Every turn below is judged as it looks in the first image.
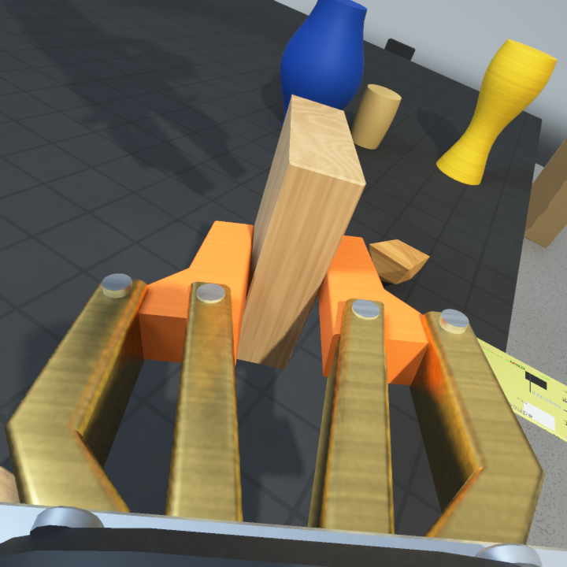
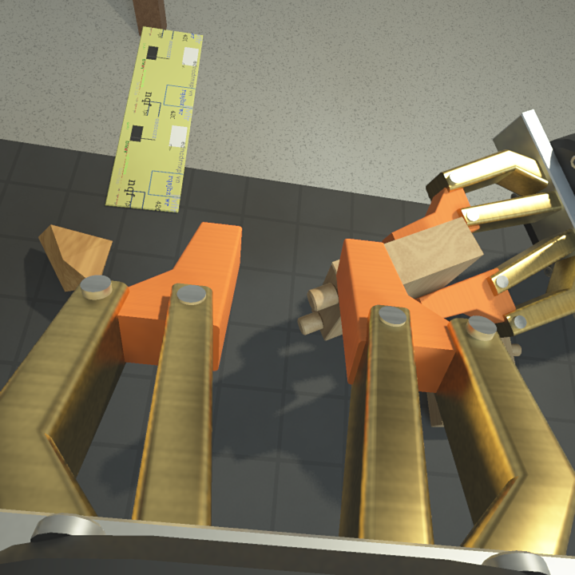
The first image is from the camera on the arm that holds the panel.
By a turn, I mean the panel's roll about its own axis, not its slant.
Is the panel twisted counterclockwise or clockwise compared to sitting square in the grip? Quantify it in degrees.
Clockwise, 9.8°
